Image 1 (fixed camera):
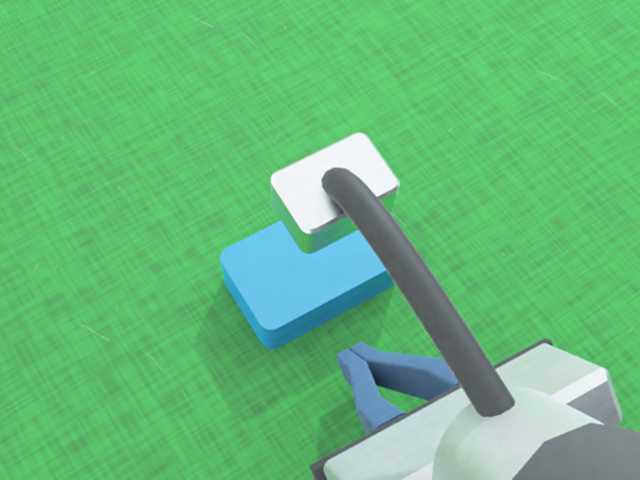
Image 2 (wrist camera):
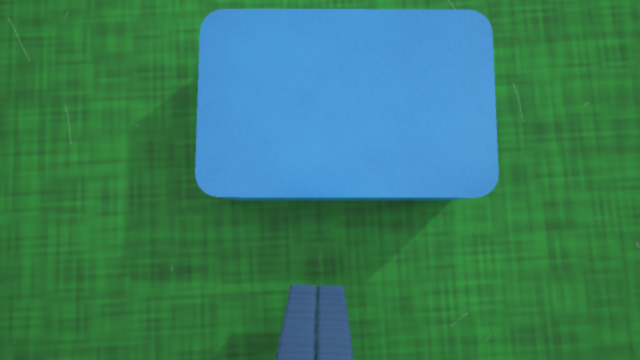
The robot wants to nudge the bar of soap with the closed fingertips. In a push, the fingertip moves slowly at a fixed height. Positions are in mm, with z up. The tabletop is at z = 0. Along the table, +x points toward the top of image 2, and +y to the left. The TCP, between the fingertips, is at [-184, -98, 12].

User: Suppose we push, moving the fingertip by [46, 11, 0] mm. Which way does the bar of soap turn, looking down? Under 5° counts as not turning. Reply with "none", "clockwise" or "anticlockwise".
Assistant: clockwise
